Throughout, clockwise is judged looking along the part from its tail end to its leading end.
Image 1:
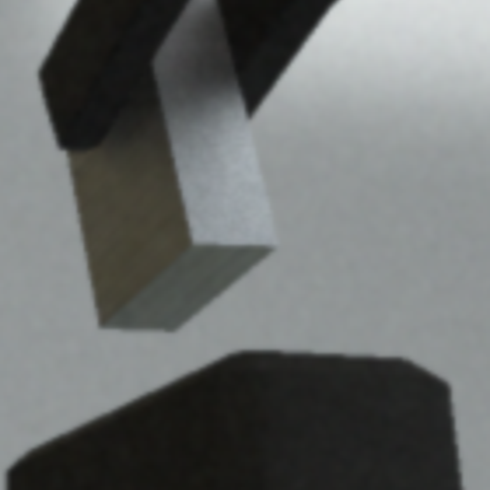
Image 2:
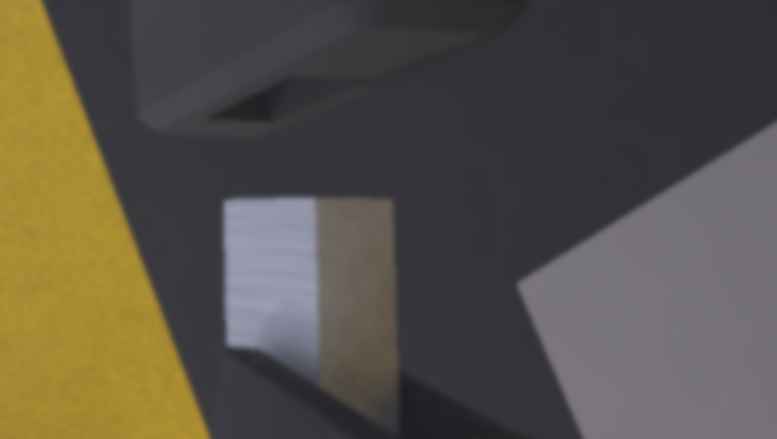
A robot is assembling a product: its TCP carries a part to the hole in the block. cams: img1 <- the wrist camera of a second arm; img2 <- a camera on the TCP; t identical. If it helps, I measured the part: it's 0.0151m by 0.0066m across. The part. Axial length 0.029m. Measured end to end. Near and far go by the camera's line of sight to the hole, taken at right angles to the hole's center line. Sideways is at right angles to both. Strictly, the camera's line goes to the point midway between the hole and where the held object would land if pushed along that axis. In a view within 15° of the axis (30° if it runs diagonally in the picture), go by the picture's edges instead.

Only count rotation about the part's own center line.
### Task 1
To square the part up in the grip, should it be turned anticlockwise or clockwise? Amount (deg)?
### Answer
0 degrees
